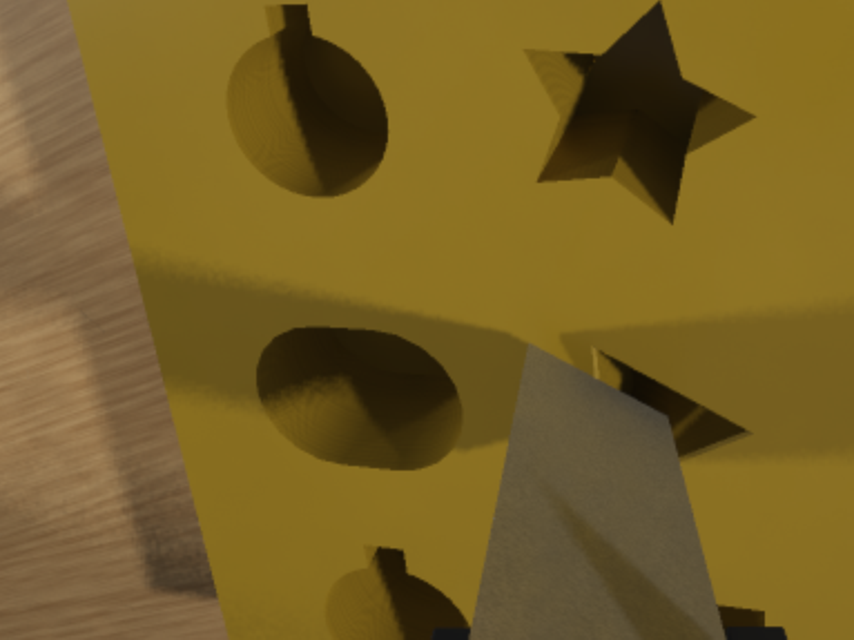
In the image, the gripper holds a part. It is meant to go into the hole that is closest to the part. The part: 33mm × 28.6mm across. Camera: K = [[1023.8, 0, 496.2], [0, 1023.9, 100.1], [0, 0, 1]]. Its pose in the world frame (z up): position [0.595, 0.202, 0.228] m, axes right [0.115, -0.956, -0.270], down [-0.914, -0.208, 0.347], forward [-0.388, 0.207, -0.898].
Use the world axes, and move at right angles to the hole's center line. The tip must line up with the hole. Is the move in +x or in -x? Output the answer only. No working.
-x

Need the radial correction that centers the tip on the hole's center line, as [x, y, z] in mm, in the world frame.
[-2.5, -15.0, 0.0]

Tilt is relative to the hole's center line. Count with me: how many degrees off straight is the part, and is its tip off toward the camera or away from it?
22 degrees, away from the camera.

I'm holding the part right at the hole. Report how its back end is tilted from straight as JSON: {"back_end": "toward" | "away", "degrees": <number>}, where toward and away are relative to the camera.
{"back_end": "toward", "degrees": 22}

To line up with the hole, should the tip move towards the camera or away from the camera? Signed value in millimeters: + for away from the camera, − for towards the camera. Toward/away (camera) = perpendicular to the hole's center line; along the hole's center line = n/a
1.8

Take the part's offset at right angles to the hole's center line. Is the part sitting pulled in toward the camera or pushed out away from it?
Pulled in toward the camera, 1.8 mm.

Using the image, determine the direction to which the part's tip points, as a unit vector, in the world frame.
[-0.36, 0.13, -0.92]

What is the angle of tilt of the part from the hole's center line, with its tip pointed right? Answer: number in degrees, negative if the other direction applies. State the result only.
-7

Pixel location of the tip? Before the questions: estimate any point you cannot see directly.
(577, 416)

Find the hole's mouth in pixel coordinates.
(648, 424)

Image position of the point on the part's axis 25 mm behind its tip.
(576, 459)

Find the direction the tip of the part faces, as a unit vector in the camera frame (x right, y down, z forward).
[0.08, -0.02, 1.00]

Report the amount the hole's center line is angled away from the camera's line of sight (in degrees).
39

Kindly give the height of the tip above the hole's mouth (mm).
7.0

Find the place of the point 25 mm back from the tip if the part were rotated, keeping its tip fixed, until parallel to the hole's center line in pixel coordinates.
(551, 498)

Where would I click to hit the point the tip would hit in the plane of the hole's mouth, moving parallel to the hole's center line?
(583, 396)
